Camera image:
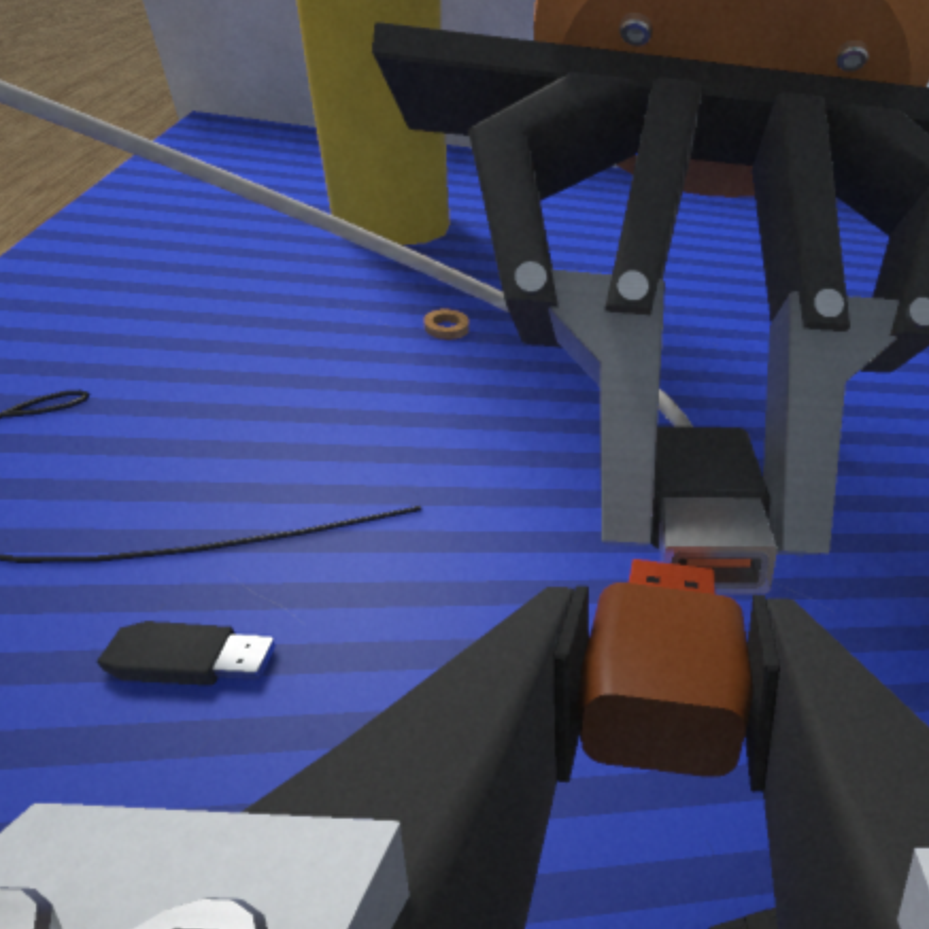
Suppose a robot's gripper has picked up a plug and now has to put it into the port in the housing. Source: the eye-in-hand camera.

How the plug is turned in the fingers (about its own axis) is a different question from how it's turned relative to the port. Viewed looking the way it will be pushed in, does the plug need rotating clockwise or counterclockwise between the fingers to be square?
counterclockwise
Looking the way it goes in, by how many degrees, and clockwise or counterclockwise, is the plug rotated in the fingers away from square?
It's rotated 5° clockwise away from square.
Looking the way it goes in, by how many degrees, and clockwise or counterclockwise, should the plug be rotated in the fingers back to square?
It should be rotated 5° counterclockwise back to square.
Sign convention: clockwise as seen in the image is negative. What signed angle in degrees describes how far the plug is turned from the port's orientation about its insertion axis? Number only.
-5
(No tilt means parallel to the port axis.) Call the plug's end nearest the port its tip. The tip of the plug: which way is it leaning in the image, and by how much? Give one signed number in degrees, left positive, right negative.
-3°
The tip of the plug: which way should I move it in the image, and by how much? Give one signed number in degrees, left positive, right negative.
3°
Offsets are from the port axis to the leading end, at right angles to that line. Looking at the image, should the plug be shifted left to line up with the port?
No
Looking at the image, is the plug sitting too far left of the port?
Yes
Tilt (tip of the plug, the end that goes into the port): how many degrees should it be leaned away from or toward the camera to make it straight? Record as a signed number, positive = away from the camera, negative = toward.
-12°
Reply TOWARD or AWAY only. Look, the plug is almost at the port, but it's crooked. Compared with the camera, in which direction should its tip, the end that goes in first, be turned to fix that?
TOWARD
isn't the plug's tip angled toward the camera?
no
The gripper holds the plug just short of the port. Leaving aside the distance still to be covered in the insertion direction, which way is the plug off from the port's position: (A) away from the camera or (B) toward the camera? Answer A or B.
B
